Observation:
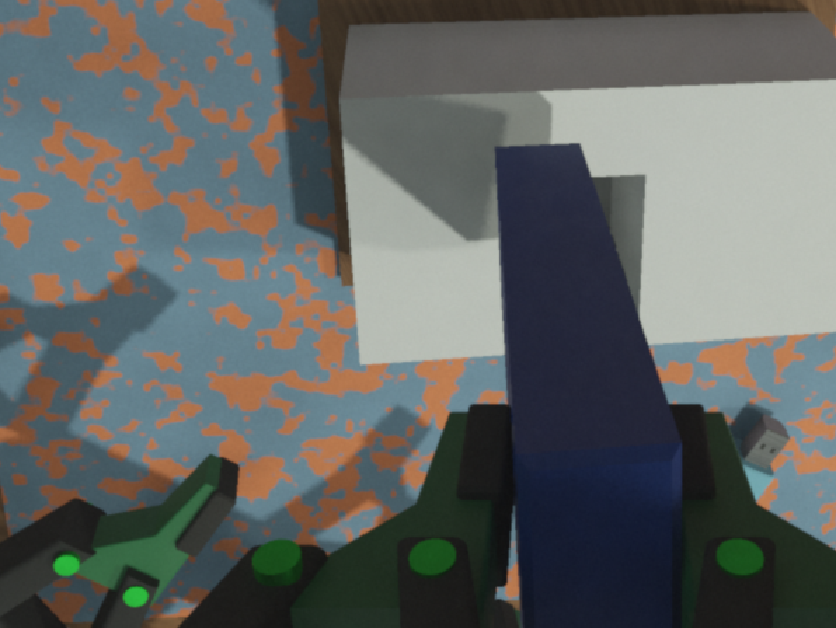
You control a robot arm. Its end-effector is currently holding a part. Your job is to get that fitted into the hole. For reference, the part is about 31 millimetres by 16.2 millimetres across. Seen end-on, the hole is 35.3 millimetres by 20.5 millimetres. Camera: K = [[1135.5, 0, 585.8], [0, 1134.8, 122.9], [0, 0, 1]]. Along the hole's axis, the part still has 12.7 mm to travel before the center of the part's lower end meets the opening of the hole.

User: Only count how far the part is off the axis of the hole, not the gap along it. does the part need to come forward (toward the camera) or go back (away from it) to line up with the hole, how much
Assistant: back, 18 mm

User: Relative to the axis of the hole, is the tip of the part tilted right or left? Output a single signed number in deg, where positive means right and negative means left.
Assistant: 0

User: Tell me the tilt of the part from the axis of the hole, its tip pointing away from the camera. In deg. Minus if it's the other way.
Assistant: +10

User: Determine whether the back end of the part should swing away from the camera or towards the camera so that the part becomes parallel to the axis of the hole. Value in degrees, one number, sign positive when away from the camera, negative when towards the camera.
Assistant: +10

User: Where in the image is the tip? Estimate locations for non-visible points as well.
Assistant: (539, 219)

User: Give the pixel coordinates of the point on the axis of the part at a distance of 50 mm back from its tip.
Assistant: (558, 330)

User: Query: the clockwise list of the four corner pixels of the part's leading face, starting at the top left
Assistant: (501, 150), (573, 147), (576, 286), (506, 290)

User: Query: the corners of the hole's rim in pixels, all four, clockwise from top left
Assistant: (546, 179), (646, 174), (639, 317), (545, 323)

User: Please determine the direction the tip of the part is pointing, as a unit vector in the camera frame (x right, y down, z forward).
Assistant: [-0.10, -0.25, 0.96]

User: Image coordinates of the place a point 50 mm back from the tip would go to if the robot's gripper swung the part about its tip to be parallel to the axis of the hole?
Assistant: (573, 379)

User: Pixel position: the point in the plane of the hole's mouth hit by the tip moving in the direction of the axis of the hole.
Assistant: (533, 189)
